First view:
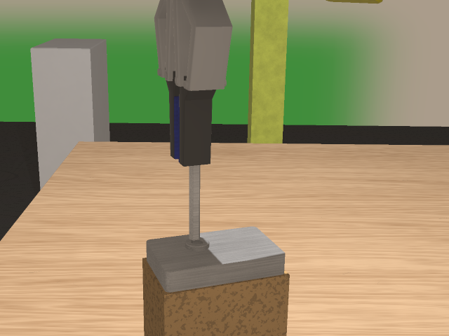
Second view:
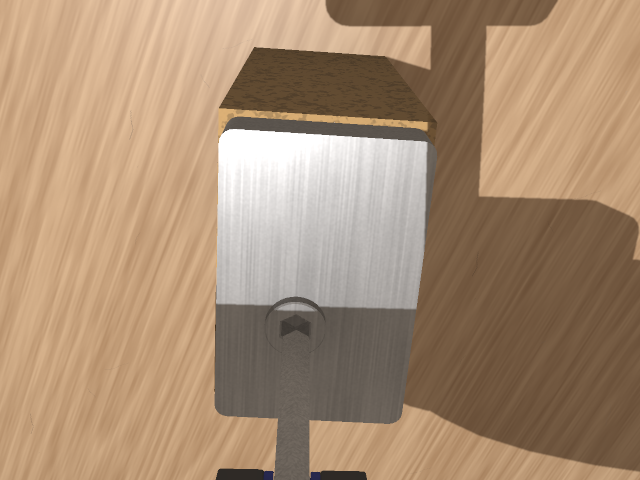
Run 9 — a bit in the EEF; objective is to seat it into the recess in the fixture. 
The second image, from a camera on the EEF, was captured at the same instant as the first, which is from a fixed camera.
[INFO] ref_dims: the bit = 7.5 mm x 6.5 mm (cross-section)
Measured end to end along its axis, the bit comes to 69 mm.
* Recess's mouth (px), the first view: (197, 241)
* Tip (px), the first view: (194, 238)
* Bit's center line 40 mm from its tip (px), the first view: (194, 179)
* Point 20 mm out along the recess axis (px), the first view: (197, 212)
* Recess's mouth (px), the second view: (295, 330)
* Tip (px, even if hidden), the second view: (296, 342)
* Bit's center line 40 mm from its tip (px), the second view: (292, 445)
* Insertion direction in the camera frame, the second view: [-0.02, -0.38, 0.93]
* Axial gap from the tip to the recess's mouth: 2 mm
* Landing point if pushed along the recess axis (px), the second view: (296, 337)
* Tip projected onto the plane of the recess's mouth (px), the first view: (194, 242)
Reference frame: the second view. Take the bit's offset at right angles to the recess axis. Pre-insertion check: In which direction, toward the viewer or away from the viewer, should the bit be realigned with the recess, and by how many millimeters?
Toward the viewer, 2 mm
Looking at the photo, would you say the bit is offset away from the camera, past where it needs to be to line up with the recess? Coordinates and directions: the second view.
Yes
